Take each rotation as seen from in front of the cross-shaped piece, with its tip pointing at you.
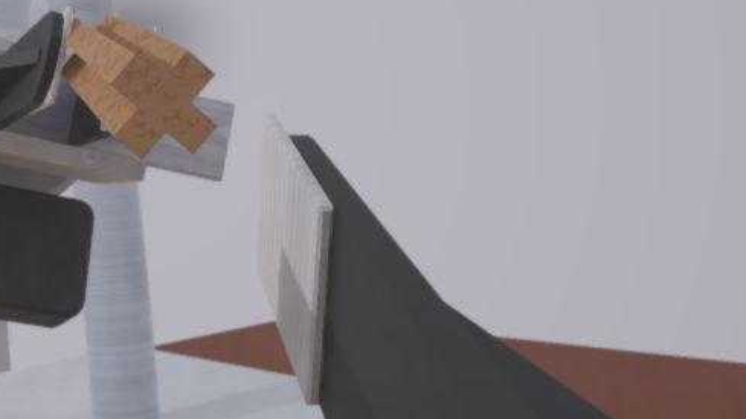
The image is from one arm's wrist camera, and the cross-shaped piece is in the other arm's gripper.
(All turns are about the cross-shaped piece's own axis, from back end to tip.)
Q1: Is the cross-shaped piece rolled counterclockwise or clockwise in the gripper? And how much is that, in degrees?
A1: clockwise, 26.3 deg
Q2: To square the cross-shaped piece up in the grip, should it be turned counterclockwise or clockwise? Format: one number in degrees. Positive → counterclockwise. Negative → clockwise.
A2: 26.3
